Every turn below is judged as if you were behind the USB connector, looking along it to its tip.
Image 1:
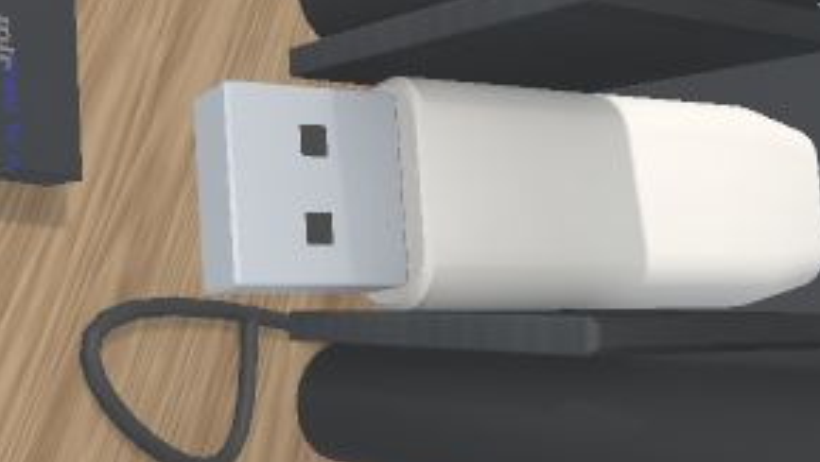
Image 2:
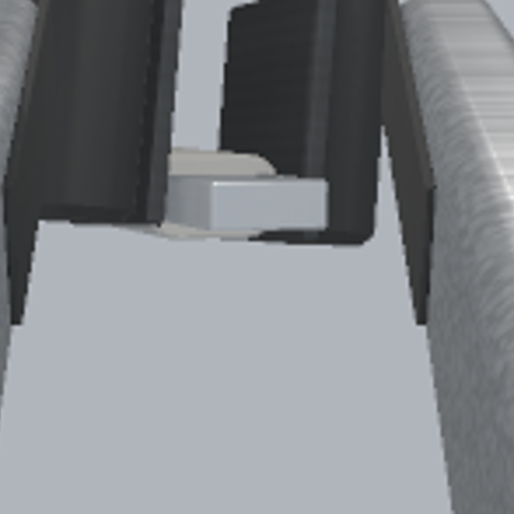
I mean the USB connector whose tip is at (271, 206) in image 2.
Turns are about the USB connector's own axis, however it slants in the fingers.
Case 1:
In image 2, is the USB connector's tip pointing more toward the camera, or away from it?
Toward

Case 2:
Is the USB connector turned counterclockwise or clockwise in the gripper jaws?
Clockwise
